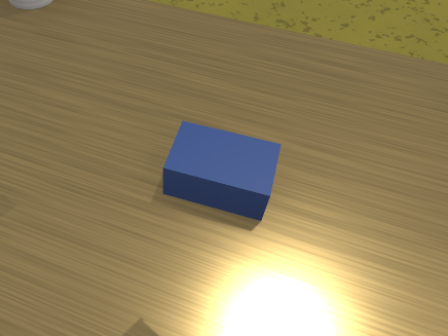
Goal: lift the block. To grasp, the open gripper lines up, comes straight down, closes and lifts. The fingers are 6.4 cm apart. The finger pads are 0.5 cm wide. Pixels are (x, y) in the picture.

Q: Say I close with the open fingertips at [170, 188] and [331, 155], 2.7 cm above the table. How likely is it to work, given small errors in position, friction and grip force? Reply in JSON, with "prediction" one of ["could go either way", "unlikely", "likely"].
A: {"prediction": "unlikely"}
